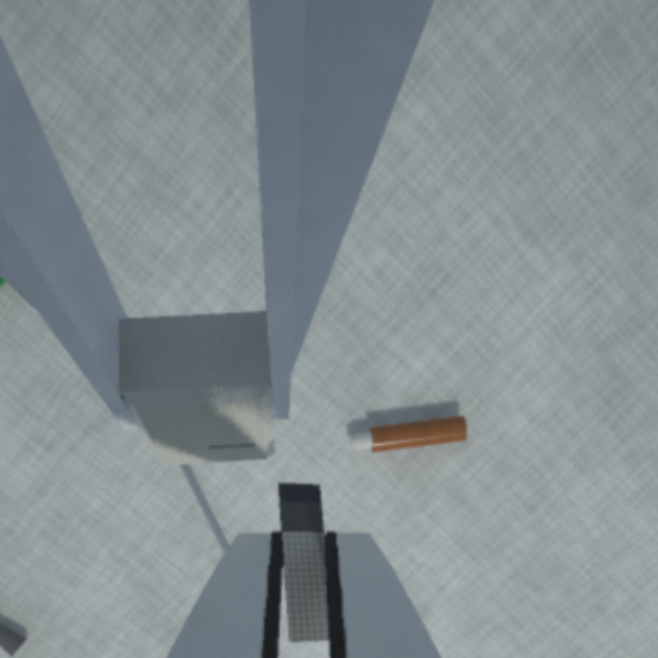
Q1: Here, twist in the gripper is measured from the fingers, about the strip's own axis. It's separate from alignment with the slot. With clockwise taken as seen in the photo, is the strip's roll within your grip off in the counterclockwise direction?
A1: No
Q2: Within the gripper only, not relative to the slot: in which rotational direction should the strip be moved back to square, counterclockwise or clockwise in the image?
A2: Counterclockwise
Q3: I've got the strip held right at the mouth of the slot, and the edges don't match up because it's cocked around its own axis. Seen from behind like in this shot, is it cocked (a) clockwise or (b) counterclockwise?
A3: a
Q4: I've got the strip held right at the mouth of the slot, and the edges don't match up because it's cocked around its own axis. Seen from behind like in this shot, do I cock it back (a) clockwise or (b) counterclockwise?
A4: b
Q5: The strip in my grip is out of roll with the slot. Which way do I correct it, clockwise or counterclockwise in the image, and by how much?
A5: Counterclockwise, by 18°.
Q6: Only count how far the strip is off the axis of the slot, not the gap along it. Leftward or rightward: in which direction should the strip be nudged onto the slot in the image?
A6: Leftward
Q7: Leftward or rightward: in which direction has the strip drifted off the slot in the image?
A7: Rightward
